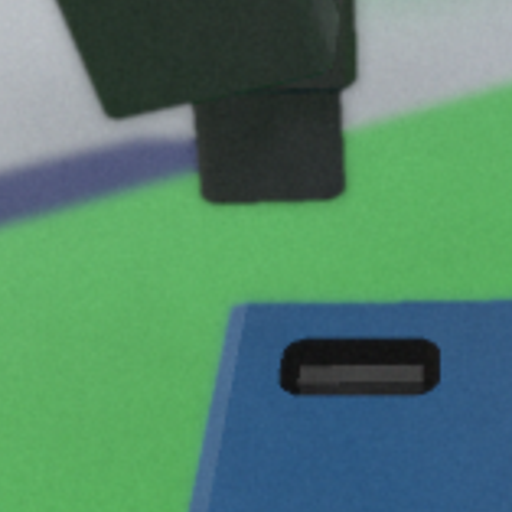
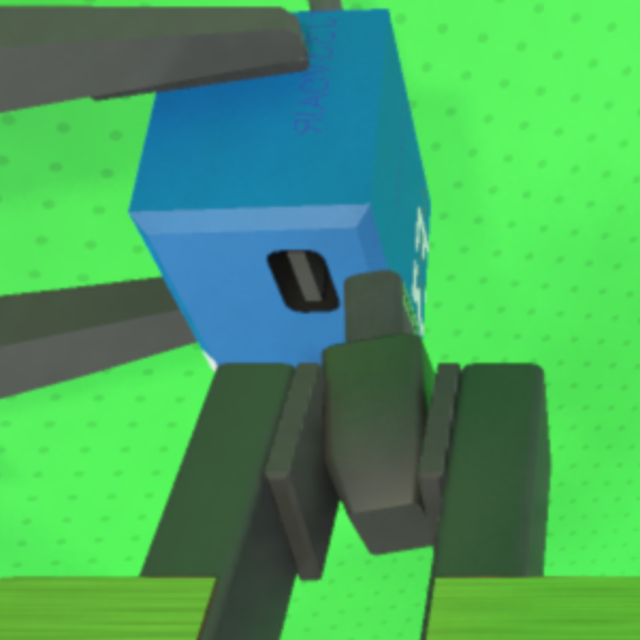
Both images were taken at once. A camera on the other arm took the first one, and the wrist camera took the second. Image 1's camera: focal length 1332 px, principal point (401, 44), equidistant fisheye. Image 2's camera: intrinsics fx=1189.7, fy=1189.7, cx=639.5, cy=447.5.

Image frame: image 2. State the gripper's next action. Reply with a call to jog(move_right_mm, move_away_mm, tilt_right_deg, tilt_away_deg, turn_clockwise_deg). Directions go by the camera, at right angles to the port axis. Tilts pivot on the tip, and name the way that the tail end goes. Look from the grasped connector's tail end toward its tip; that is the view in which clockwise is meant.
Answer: jog(-9.3, 10.0, -6, 2, 4)

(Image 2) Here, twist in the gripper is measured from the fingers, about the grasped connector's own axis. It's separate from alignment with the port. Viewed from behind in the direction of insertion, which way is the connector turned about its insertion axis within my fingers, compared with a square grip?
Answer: Anticlockwise

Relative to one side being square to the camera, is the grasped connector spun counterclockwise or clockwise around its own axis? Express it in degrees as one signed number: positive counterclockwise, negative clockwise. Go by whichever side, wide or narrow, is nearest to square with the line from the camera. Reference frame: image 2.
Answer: 12

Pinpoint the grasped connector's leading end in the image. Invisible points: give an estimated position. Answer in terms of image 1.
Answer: (273, 187)

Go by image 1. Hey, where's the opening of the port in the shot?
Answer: (360, 366)

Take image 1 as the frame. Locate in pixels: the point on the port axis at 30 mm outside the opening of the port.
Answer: (338, 15)

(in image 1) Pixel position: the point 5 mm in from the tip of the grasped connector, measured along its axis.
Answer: (269, 131)

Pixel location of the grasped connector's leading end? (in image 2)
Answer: (381, 302)

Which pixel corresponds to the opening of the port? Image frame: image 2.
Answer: (304, 282)

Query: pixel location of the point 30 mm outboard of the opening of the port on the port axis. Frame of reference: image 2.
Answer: (277, 491)

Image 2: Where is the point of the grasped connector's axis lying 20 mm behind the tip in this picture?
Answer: (389, 448)

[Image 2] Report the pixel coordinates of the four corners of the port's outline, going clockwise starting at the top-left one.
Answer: (261, 250), (321, 248), (343, 311), (288, 313)

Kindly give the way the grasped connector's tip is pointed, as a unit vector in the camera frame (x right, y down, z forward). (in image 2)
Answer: [-0.15, -0.85, 0.51]

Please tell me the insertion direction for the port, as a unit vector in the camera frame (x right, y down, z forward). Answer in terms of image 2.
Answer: [-0.04, -0.86, 0.51]

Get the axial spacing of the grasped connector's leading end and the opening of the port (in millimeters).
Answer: 9.3

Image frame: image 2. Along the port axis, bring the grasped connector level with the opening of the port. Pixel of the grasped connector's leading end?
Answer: (386, 241)

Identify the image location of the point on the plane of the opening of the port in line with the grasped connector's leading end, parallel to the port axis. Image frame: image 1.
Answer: (282, 279)

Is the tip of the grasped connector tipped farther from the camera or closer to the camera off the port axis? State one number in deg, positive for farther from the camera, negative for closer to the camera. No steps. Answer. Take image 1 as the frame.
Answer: -6

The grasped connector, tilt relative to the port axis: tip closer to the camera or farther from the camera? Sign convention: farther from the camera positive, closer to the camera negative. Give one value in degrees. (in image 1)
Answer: -6
